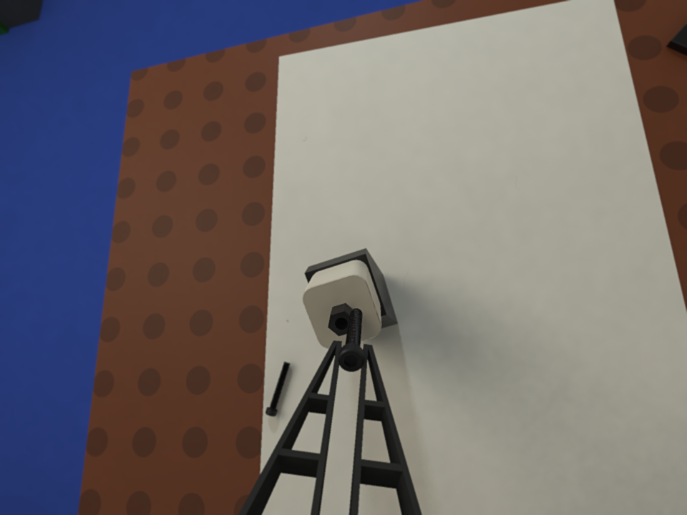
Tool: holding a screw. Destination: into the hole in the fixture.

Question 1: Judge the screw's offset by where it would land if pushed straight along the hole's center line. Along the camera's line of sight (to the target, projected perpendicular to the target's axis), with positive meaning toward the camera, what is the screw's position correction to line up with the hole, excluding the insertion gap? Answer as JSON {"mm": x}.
{"mm": -9}

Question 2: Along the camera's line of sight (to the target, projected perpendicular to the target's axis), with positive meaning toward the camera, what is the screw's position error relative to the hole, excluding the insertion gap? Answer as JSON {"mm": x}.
{"mm": 9}

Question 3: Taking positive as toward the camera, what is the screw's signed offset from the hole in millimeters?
+9 mm

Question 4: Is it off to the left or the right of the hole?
right
